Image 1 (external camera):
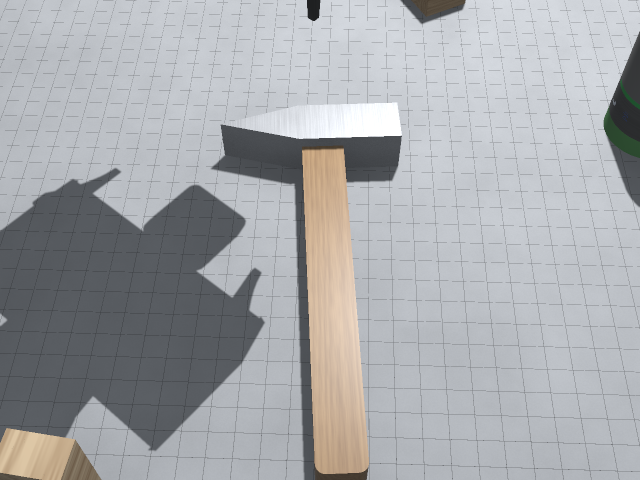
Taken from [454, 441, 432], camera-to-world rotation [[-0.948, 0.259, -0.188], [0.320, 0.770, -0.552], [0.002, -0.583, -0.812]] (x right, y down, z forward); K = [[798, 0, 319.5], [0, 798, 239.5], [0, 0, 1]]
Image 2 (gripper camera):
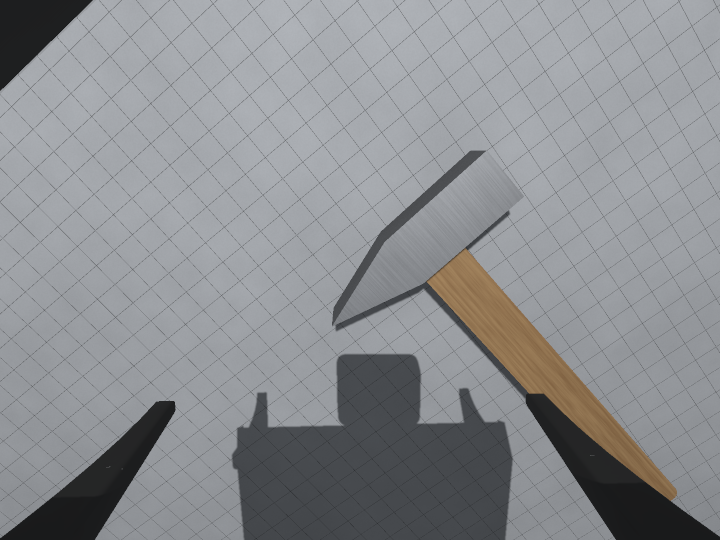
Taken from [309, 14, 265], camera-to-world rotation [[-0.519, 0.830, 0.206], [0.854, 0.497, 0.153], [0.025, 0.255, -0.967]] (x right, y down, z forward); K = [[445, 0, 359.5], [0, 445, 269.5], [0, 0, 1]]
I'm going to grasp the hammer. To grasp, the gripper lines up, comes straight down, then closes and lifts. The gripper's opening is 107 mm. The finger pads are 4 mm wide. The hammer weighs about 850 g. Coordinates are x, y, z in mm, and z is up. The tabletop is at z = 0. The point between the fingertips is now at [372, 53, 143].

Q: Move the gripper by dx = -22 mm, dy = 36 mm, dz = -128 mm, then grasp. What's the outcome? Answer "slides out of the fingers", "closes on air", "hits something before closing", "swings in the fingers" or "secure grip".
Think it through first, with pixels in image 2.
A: Open fingertips: [330, 284] and [513, 281]
Their height above the table: 16 mm
Way in: clear.
The fingers overlap it by 16 mm from their tips.
They meet a corner or a slope.
That's too steep for friction to hold.
Answer: slides out of the fingers

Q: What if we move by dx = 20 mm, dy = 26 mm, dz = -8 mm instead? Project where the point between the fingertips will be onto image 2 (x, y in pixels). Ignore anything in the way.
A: [386, 468]

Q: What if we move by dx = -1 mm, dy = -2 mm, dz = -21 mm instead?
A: [348, 366]

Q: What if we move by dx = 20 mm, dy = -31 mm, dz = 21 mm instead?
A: [211, 452]

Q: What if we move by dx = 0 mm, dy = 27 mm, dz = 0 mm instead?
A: [426, 440]

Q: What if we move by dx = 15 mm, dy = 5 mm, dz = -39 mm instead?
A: [343, 384]

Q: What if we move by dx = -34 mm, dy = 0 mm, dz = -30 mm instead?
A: [400, 283]

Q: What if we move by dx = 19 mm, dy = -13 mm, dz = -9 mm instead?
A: [288, 413]
